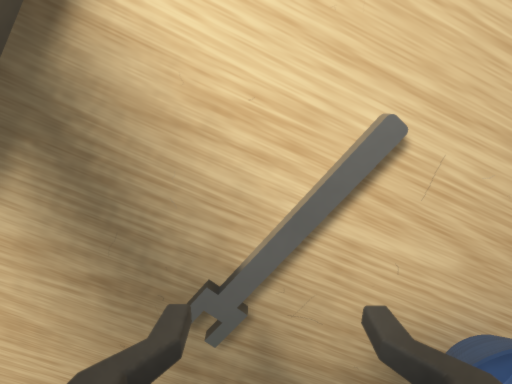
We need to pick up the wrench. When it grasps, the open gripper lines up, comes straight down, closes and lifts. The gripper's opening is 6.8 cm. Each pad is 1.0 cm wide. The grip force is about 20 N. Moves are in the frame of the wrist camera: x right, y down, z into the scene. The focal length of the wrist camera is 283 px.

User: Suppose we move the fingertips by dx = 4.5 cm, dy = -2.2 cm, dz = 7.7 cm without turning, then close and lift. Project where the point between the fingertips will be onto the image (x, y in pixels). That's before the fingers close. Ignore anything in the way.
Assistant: (335, 232)

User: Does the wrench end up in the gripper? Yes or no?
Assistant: No
